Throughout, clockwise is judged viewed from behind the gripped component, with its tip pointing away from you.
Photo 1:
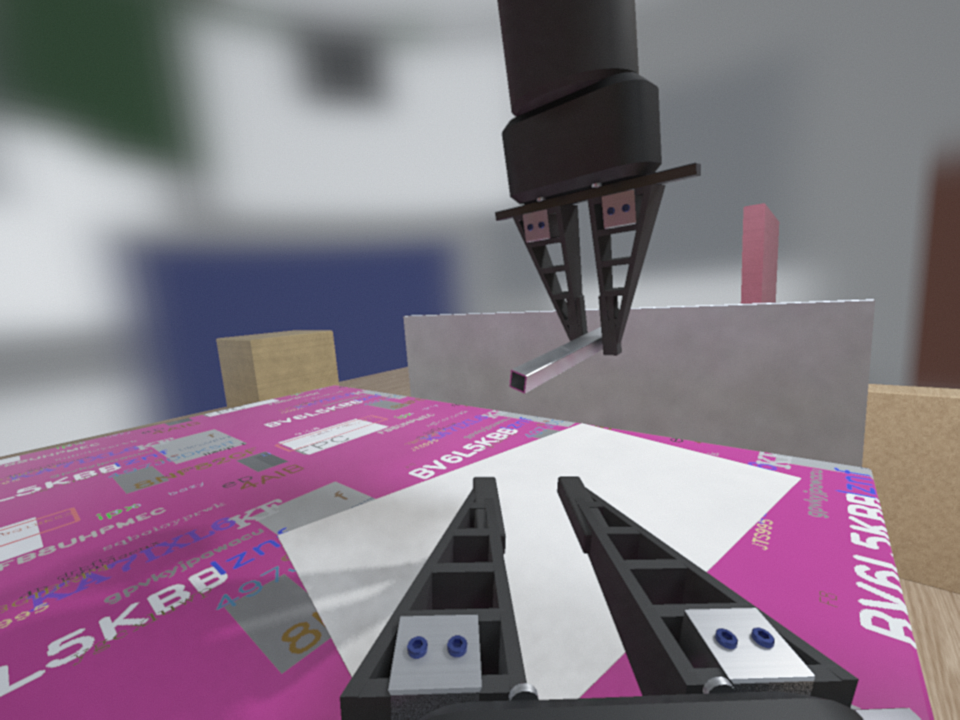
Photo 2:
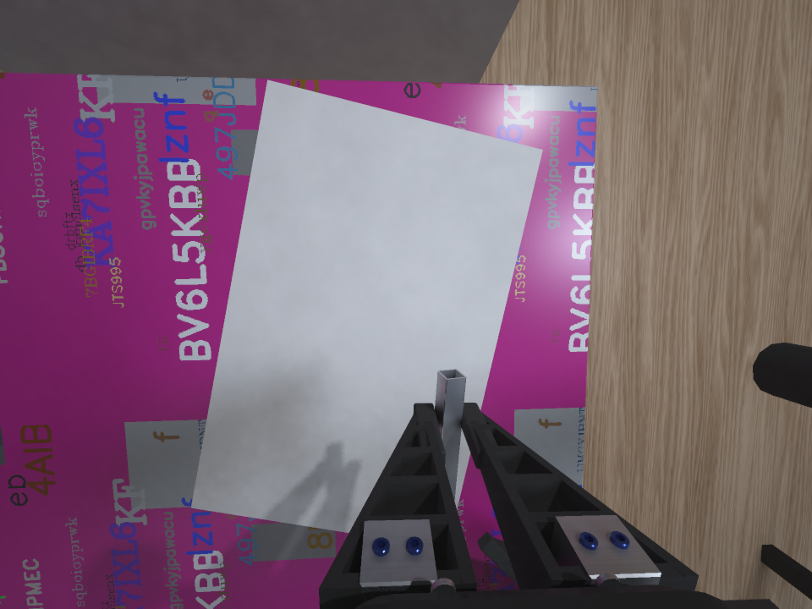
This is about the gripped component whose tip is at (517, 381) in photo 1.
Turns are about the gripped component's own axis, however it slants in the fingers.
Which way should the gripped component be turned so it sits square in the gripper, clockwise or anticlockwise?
Clockwise
